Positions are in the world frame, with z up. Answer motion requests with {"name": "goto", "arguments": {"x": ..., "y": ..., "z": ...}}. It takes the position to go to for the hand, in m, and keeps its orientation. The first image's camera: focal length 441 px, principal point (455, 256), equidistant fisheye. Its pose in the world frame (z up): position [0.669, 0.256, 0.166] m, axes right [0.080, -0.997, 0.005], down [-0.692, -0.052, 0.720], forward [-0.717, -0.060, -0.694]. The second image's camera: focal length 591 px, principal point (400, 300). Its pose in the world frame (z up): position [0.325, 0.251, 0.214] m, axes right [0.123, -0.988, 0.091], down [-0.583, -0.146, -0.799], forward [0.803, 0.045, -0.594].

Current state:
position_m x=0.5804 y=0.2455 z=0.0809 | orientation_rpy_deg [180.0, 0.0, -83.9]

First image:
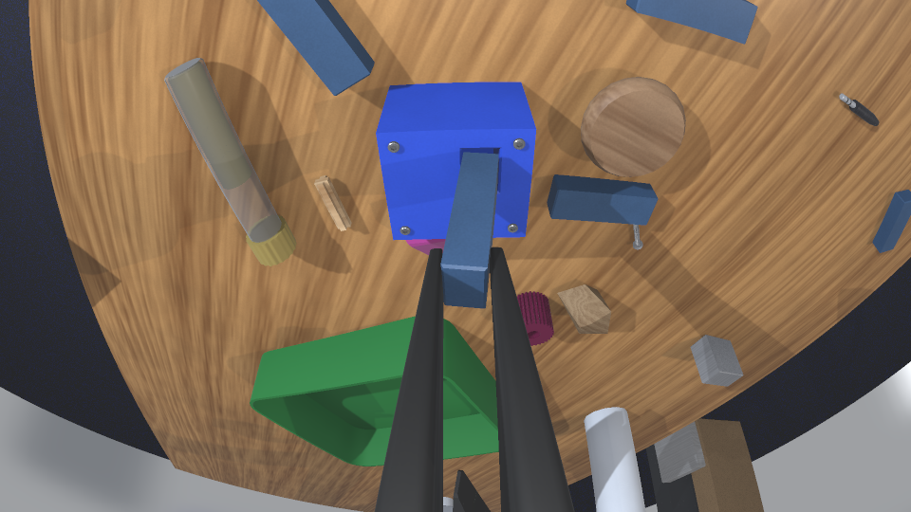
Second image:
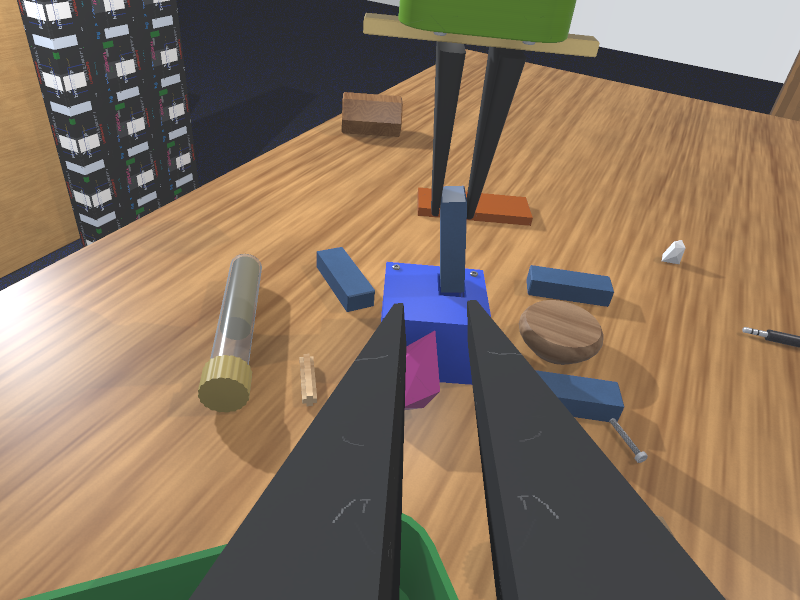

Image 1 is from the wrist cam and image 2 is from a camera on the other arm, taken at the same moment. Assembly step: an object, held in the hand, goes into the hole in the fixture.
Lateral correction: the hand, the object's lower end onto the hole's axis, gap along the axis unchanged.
{"name": "goto", "arguments": {"x": 0.5800, "y": 0.2455, "z": 0.0809}}
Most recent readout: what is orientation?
[180.0, 0.0, -83.9]
